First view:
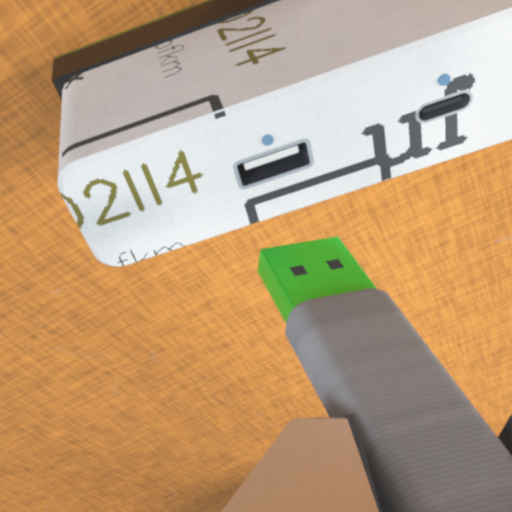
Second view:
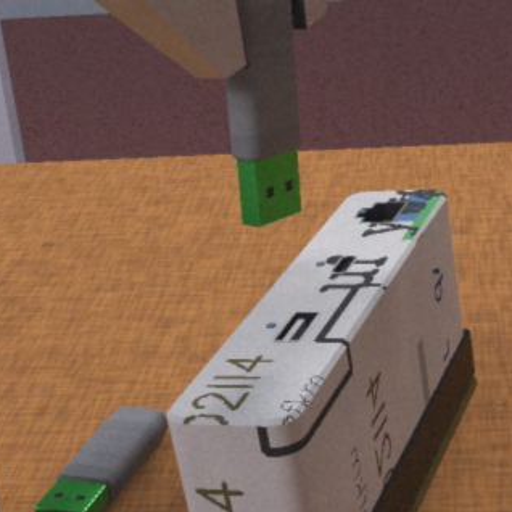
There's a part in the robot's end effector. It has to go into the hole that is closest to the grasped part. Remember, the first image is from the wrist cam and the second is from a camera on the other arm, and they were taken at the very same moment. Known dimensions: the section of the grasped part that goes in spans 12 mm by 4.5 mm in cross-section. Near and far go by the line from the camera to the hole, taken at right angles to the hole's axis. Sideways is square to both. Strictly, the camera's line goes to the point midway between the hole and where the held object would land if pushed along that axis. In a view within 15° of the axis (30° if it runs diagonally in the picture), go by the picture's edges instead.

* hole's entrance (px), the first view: (273, 164)
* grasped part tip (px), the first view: (297, 253)
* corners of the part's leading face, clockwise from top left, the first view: (259, 247), (338, 234), (332, 258), (256, 271)
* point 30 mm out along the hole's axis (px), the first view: (330, 281)
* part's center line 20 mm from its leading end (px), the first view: (365, 360)
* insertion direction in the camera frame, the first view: [-0.12, -0.61, 0.78]
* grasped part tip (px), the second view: (272, 218)
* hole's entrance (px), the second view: (297, 326)
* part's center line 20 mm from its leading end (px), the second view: (263, 107)
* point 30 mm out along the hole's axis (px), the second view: (270, 176)
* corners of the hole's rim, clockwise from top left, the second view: (295, 312), (319, 312), (298, 341), (273, 340)
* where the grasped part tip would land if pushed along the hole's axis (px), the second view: (292, 332)
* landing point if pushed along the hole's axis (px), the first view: (259, 169)
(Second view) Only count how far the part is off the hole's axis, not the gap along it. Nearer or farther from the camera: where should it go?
farther
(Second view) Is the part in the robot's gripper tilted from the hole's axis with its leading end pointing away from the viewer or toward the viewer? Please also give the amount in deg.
5.0 degrees toward
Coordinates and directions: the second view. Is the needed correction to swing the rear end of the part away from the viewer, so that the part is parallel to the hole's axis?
no
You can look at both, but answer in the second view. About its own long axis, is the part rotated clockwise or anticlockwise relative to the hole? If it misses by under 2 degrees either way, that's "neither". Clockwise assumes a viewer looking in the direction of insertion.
clockwise
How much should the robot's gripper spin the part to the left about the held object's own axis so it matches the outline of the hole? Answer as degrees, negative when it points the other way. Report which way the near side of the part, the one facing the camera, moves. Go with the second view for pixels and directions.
-18.2
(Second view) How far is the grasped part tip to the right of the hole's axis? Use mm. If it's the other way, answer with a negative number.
-1.0
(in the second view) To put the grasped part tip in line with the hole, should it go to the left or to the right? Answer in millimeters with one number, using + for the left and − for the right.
-1.0
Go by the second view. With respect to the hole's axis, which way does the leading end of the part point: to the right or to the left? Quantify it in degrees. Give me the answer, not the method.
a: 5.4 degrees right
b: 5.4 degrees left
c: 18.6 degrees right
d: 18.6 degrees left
b
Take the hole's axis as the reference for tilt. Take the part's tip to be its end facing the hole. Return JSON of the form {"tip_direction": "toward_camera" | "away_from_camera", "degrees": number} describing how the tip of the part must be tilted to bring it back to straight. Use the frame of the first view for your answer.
{"tip_direction": "away_from_camera", "degrees": 3.9}
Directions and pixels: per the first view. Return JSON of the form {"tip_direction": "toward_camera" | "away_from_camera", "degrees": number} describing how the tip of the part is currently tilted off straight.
{"tip_direction": "toward_camera", "degrees": 3.9}
